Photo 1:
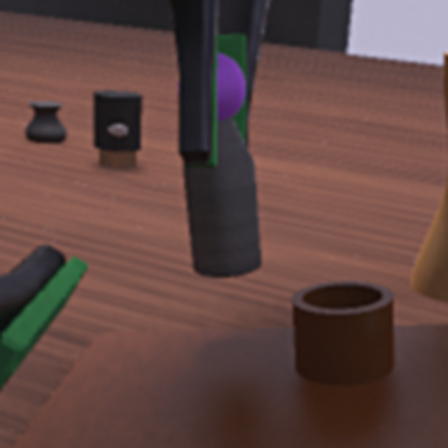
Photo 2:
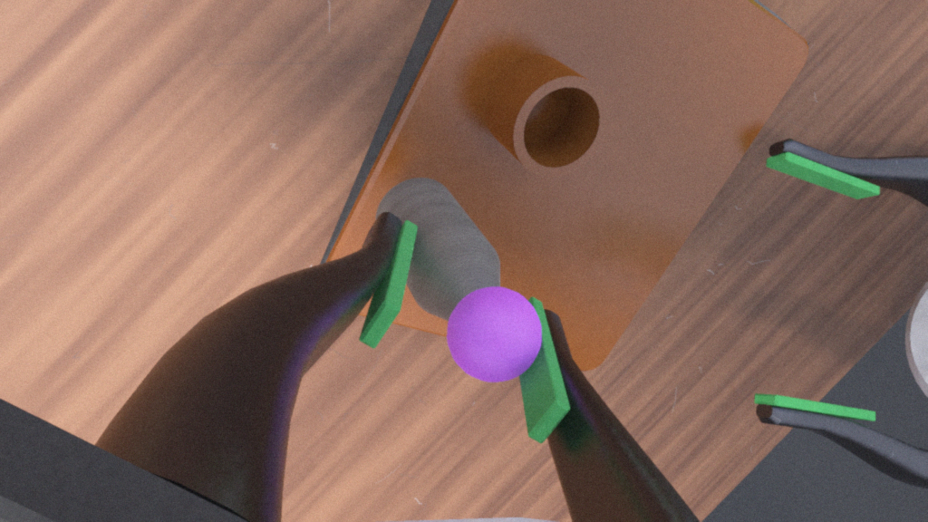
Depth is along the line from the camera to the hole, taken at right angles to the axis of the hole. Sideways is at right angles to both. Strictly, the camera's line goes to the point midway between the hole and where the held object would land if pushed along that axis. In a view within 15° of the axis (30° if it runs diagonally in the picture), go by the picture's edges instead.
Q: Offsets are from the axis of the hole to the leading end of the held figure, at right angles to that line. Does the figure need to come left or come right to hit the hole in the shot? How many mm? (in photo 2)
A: Right, 33.5 mm

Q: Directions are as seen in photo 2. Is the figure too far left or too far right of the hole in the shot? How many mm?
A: Left, 33.5 mm

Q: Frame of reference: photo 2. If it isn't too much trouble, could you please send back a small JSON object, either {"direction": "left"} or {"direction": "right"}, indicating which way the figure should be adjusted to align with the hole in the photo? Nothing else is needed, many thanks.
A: {"direction": "right"}
